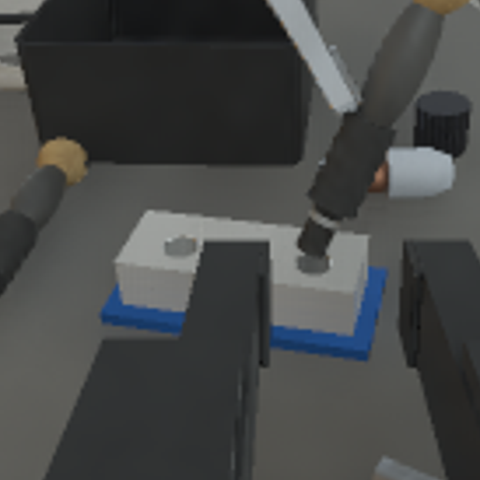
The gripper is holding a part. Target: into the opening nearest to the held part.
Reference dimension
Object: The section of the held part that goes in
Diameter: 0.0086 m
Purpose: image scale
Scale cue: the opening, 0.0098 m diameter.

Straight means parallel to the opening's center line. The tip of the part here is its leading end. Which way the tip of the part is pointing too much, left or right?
It points too much to the left.
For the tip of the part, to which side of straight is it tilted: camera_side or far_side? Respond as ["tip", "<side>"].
["tip", "camera_side"]
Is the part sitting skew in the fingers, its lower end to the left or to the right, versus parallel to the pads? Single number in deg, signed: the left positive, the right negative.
53.0
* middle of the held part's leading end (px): (309, 250)
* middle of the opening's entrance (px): (314, 262)
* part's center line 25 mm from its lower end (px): (349, 169)
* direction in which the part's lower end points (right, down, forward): [-0.42, 0.87, 0.27]
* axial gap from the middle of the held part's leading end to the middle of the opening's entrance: 3.7 mm
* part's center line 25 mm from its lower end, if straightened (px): (307, 174)
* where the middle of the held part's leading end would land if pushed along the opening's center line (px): (309, 261)
